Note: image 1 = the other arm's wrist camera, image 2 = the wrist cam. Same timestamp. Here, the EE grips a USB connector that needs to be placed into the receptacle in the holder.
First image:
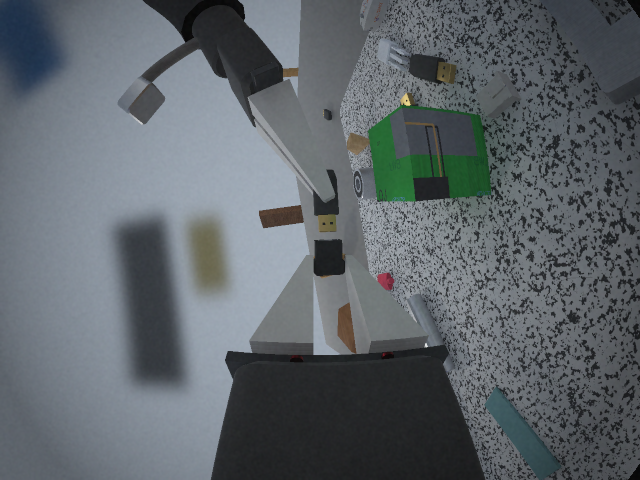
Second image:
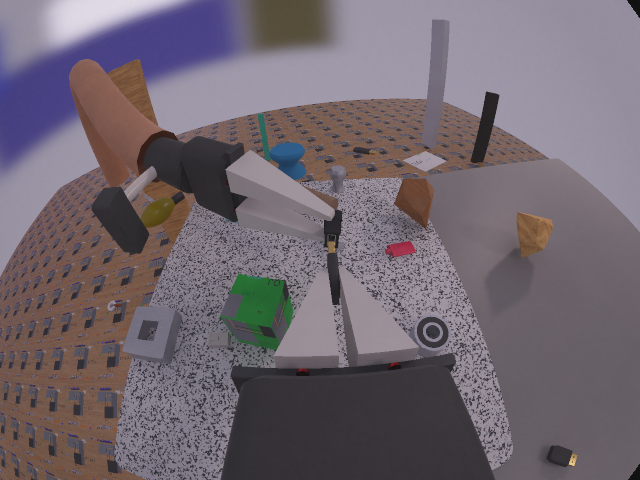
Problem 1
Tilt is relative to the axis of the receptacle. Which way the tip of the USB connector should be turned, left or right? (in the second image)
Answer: It should be turned to the right.
